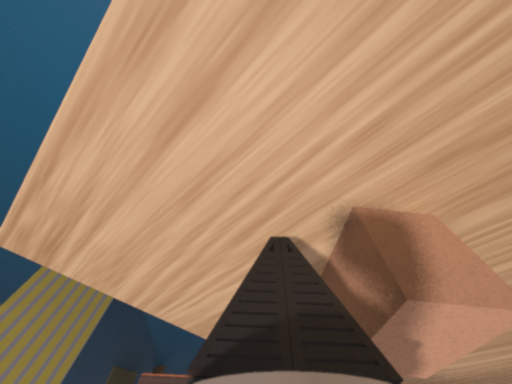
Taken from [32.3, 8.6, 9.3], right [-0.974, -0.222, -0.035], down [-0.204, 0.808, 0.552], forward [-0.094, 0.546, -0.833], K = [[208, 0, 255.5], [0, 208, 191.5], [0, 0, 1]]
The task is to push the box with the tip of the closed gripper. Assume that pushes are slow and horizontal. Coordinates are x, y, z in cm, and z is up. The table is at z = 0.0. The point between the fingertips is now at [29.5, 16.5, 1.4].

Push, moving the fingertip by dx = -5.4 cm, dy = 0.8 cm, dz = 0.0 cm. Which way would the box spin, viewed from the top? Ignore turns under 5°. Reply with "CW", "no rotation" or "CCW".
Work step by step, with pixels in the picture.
The push goes from [279, 240] to [363, 267].
In the picture, it goes mostly right.
The center of mass is at [388, 290]. Projected to the push's height, it's at [378, 270].
The push's line passes through the center of mass.
Pushing right, through the center of mass, slides it with almost no turn.
Answer: no rotation

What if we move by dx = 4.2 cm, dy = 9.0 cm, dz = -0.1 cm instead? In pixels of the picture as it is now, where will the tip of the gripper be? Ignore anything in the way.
[192, 309]
